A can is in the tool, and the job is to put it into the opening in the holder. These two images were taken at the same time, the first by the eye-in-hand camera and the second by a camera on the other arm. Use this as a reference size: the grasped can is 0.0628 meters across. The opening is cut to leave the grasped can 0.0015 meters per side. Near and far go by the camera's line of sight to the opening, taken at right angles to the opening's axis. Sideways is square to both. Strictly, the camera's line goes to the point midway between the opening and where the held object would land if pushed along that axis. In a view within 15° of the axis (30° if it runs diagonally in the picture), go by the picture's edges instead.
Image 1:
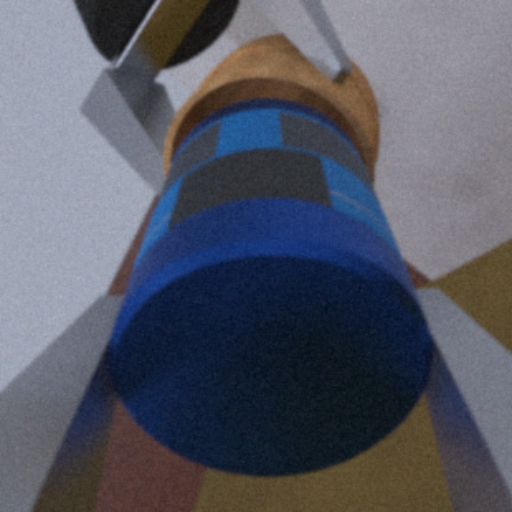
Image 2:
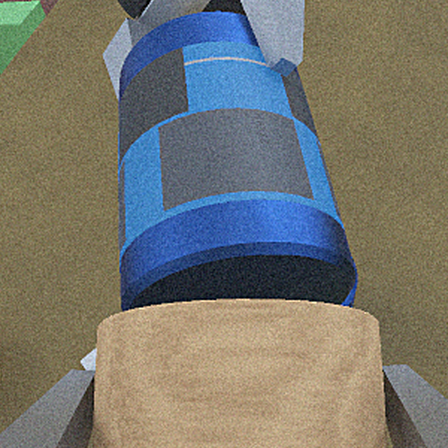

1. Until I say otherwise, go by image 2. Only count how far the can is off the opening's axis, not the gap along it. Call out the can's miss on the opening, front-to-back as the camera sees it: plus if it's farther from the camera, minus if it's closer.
+3 mm
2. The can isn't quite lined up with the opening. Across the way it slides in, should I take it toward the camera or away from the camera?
toward
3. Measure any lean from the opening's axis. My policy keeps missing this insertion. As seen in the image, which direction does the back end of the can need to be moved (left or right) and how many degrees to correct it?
Right, 7 degrees
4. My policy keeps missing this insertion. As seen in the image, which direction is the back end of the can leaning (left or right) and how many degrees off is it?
Left, 7 degrees
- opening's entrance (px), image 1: [265, 174]
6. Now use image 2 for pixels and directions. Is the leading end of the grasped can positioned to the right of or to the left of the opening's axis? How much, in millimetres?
1 mm right
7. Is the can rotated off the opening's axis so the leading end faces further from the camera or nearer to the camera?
nearer
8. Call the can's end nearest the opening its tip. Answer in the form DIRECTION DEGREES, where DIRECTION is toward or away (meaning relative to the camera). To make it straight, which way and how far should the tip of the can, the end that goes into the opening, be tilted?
away 8
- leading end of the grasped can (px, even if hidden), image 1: [267, 191]
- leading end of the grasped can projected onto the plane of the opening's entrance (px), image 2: [241, 336]
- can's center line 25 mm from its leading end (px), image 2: [229, 228]
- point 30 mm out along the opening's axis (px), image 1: [247, 217]
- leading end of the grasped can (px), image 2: [241, 308]
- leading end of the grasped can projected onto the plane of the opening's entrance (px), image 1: [271, 181]
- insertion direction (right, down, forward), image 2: [0.01, 0.91, -0.42]
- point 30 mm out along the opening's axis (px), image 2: [236, 226]
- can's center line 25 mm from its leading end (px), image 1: [267, 229]
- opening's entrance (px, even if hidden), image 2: [238, 334]
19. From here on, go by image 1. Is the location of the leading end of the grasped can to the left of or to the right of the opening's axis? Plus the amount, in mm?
3 mm right
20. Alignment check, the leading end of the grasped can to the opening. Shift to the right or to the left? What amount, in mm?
3 mm left
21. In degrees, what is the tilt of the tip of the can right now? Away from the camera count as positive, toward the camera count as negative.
+4°
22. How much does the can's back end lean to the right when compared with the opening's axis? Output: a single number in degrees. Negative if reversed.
10
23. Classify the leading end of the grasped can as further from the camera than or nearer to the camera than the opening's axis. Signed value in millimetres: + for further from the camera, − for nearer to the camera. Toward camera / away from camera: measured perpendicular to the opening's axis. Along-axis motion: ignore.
2
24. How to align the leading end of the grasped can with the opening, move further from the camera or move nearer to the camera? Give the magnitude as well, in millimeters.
2 mm nearer
